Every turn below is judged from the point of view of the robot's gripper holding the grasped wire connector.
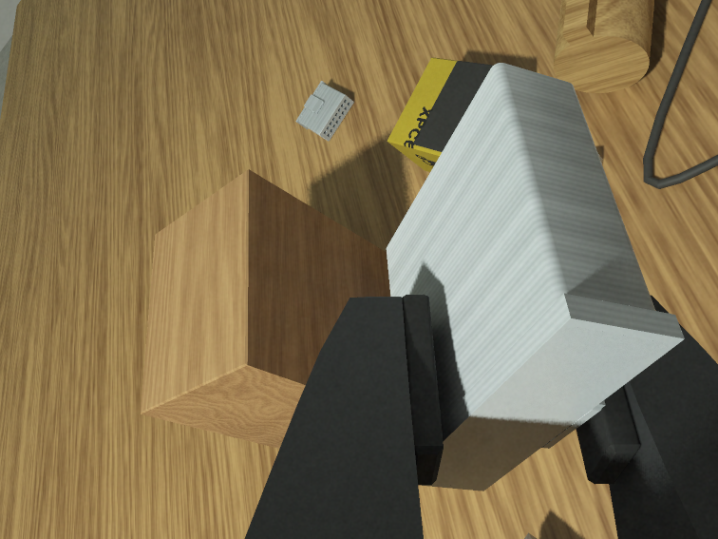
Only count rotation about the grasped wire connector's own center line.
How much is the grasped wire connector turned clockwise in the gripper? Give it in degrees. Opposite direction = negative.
19
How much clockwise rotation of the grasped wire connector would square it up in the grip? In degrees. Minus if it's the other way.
-19
